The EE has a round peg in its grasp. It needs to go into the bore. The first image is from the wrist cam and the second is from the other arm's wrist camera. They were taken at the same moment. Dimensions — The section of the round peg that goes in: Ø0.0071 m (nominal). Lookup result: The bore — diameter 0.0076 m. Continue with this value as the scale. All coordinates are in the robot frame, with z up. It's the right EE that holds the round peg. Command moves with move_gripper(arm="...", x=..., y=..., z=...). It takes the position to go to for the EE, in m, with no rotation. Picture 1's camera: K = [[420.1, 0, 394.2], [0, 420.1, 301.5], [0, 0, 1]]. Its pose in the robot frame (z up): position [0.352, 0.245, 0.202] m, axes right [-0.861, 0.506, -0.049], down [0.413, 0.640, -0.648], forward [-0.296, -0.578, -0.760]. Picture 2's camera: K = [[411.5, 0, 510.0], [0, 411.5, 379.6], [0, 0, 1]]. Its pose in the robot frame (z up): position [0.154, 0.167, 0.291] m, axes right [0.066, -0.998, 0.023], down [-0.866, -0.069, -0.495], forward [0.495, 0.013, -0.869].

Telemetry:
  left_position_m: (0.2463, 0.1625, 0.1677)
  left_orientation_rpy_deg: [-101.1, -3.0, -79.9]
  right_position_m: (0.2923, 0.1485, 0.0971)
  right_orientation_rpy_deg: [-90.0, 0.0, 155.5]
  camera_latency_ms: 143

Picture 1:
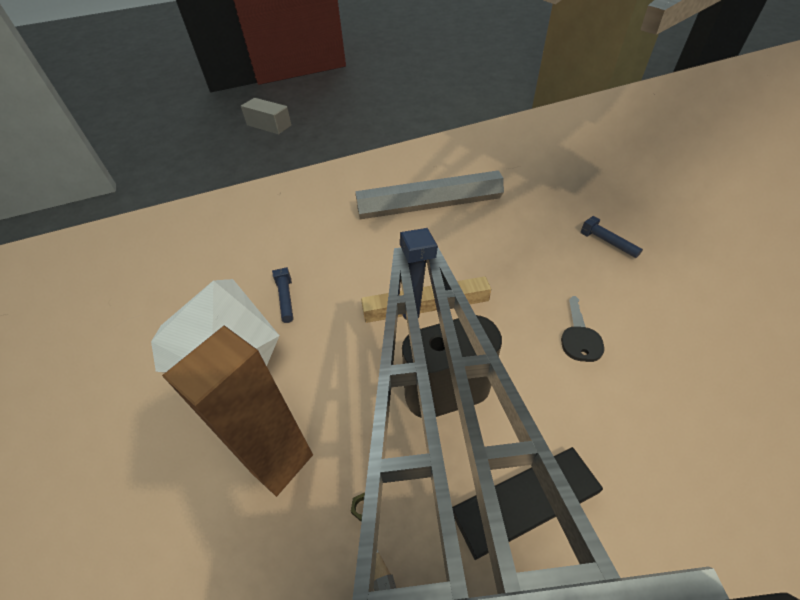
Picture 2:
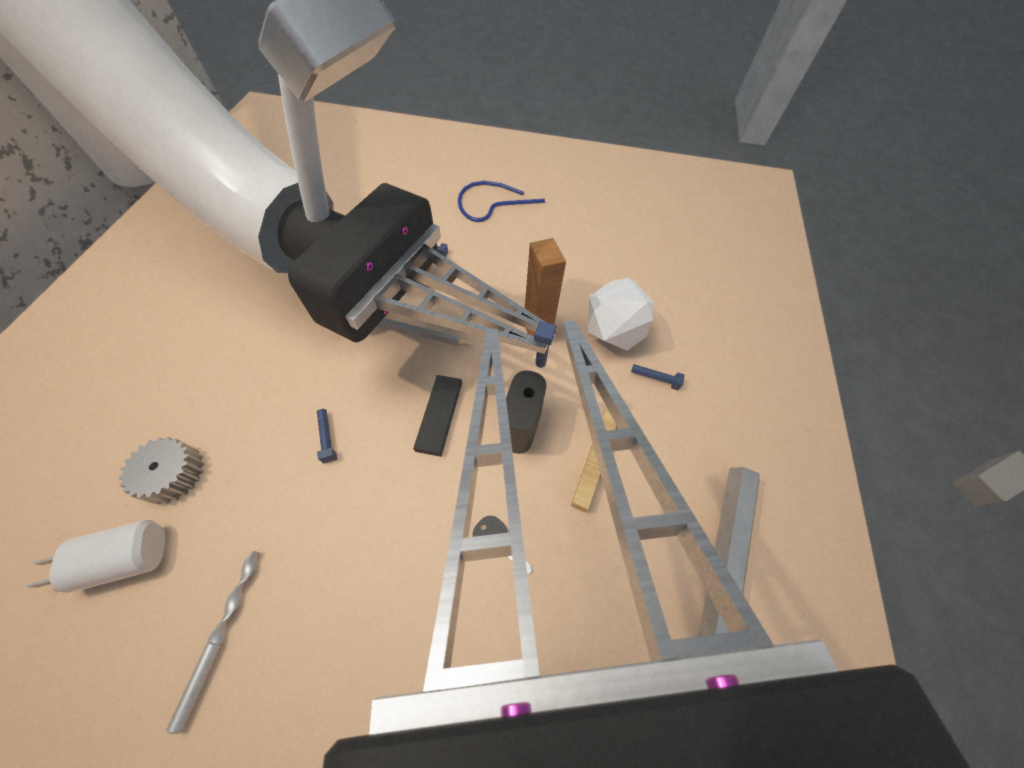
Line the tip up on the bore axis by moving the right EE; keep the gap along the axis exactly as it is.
move_gripper(arm="right", x=0.2817, y=0.1544, z=0.0971)
